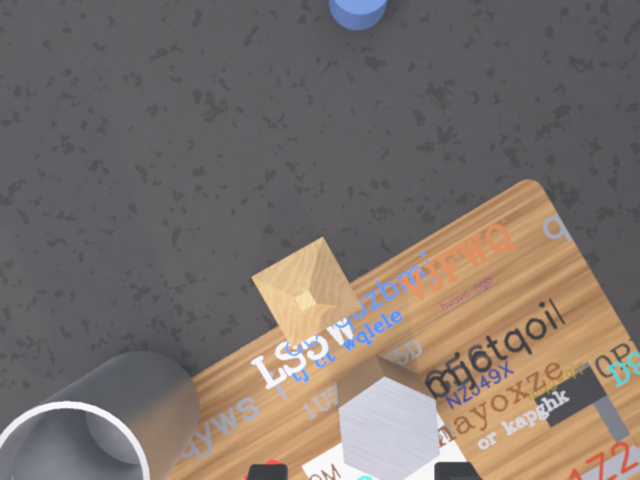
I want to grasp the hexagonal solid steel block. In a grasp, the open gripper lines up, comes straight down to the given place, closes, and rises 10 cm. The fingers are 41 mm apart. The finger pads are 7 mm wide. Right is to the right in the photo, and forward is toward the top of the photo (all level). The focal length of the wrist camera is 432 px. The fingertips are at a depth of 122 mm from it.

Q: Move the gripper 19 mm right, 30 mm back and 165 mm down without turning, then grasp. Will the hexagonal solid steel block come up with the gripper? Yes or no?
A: No

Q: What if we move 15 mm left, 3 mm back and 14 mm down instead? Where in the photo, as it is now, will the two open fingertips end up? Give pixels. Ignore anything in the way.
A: (244, 463) and (374, 461)

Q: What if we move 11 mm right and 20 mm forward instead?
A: (326, 409) and (472, 407)

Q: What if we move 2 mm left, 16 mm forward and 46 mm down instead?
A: (292, 370) and (398, 368)

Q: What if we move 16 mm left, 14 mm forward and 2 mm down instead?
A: (232, 428) and (376, 427)

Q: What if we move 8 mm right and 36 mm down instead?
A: (316, 423) and (428, 421)

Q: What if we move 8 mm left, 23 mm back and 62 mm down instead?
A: (280, 448) and (376, 447)
